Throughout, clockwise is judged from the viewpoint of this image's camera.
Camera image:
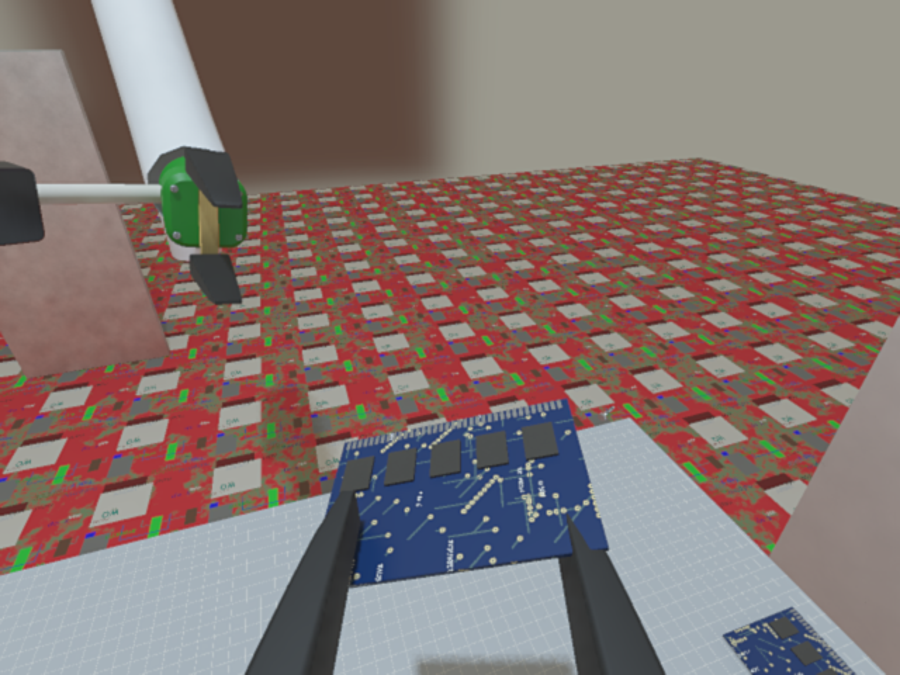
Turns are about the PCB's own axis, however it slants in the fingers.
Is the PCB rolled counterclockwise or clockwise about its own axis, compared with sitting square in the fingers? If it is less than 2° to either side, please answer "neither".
Counterclockwise
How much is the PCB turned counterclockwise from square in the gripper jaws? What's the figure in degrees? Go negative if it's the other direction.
16
